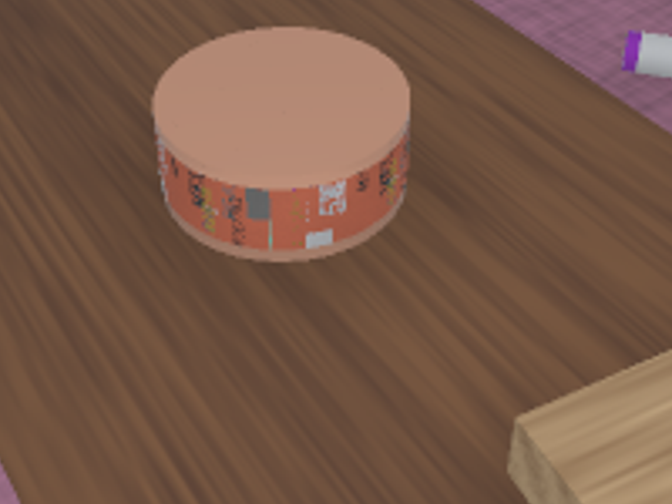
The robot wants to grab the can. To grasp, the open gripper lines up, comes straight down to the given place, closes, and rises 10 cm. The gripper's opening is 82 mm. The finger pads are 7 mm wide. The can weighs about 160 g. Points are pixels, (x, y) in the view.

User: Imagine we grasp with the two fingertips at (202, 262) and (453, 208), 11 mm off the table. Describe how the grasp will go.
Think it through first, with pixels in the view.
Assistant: Way in: clear.
The fingers overlap it by 24 mm from their tips.
They only catch its edge, so the first finger pushes it aside.
Answer: A finger catches its edge, and pushes it aside.
